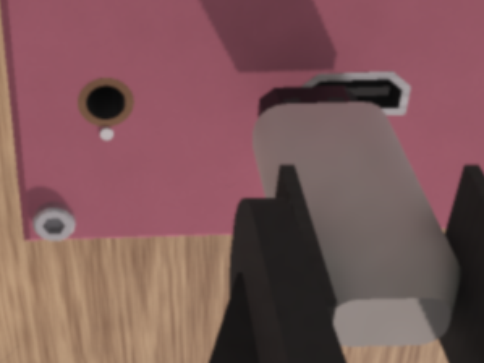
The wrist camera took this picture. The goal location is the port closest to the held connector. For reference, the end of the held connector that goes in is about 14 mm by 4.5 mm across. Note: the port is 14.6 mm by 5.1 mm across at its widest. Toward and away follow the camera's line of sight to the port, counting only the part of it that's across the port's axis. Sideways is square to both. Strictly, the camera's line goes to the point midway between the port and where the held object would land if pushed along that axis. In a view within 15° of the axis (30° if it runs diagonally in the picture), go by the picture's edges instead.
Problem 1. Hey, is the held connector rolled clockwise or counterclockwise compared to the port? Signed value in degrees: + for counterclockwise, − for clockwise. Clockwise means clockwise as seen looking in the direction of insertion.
-0.4

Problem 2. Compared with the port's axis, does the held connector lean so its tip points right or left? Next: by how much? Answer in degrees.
0.5° left

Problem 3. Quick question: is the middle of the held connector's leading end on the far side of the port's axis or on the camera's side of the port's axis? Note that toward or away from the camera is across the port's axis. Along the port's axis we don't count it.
Camera's side
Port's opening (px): (352, 94)
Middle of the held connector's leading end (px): (306, 99)
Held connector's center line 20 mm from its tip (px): (335, 176)
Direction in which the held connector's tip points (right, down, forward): [0.00, -0.60, 0.80]
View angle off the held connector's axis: 31.9°
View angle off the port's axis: 33.7°
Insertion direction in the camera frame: [0.00, -0.62, 0.79]
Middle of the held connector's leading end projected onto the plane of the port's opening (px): (303, 89)
